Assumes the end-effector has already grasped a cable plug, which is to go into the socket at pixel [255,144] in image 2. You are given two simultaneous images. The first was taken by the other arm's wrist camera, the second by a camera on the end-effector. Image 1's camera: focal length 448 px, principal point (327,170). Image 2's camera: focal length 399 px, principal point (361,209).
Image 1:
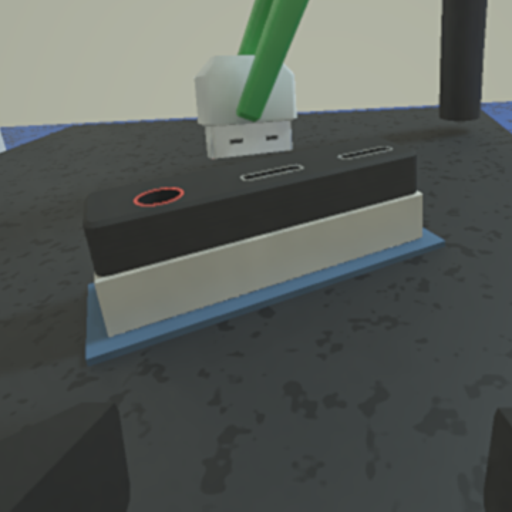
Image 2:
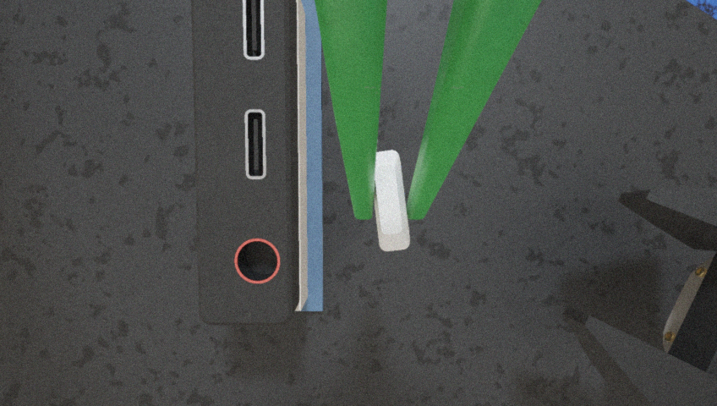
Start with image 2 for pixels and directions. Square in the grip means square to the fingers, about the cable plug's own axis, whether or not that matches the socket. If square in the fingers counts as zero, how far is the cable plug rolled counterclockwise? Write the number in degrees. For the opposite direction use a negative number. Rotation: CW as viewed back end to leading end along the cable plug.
6.8
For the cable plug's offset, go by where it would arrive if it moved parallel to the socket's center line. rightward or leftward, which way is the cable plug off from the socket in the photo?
rightward
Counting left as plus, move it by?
58.7 mm
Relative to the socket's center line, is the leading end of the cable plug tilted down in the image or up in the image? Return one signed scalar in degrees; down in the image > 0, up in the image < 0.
5.2
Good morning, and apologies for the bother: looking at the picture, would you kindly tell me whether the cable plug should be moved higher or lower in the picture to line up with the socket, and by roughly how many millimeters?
Higher, by 25.0 mm
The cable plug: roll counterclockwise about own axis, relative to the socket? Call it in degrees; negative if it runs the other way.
7.2
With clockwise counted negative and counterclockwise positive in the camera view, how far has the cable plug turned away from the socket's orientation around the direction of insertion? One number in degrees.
+7.2°
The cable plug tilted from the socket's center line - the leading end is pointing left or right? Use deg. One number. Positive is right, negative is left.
7.4
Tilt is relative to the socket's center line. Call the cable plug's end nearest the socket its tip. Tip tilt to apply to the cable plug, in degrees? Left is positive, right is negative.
+7.4°
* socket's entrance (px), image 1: (272,172)
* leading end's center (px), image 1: (251,153)
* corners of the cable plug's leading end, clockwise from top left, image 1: (206,157), (285,148), (293,150), (213,159)
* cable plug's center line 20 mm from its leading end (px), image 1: (247,91)
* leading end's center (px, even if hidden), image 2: (393,204)
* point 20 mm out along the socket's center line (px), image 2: (242,139)
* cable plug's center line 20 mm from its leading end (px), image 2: (390,201)
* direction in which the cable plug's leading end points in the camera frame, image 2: [0.13, 0.03, 0.99]
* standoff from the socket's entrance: 2.81 cm
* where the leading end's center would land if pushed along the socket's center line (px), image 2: (388,201)
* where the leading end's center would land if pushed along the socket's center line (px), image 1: (261,231)
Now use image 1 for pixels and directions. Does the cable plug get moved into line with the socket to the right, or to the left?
right
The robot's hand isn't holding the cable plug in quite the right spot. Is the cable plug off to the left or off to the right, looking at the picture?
It's off to the left.
